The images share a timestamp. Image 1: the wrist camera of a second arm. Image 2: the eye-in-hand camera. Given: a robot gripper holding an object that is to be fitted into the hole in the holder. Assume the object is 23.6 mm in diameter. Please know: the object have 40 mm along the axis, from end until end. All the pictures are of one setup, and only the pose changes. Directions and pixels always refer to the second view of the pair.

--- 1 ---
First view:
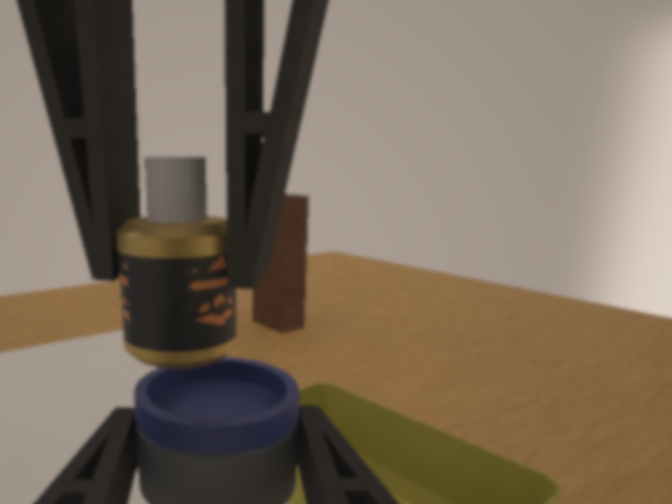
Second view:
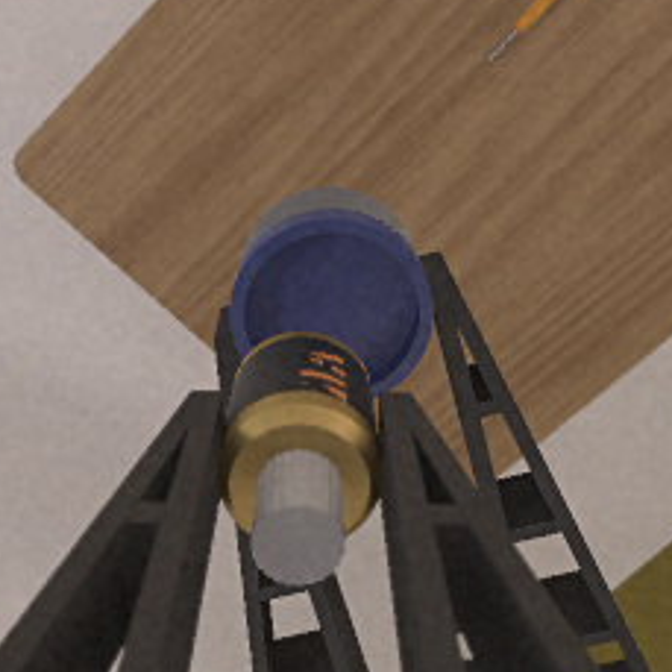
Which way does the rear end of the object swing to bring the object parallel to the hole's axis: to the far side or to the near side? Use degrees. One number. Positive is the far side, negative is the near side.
0.0
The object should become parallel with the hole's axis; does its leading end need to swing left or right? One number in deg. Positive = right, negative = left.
0.0
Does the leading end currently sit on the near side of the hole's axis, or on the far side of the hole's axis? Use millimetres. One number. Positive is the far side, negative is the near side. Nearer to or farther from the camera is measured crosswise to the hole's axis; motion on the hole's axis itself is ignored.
8.6

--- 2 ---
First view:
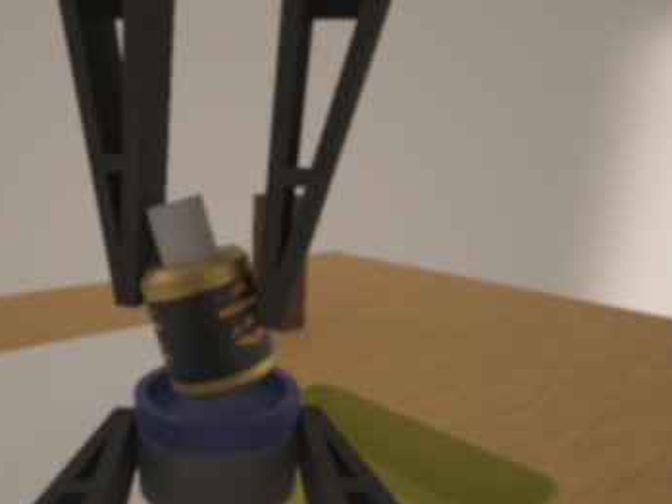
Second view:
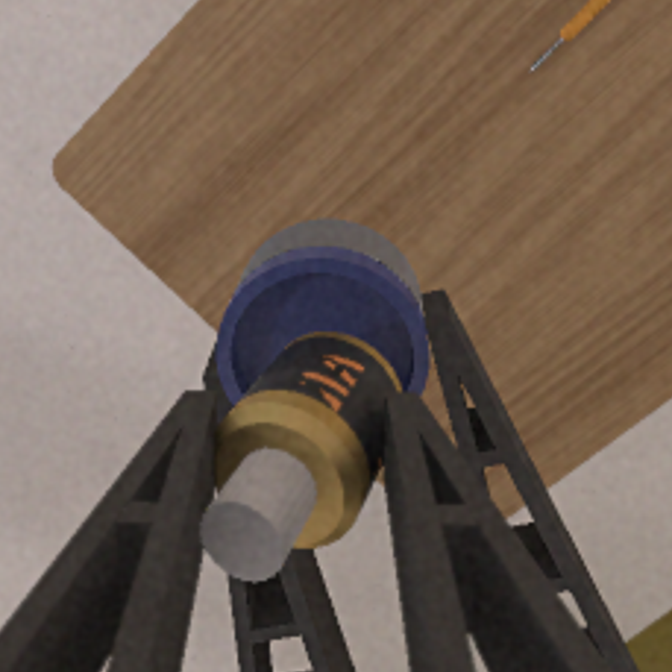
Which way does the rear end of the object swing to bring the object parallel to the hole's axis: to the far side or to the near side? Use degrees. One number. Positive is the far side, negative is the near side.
-2.8
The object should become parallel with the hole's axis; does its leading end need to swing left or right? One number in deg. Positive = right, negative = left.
-15.7
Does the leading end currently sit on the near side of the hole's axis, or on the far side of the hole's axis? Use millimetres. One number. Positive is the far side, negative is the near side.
3.3
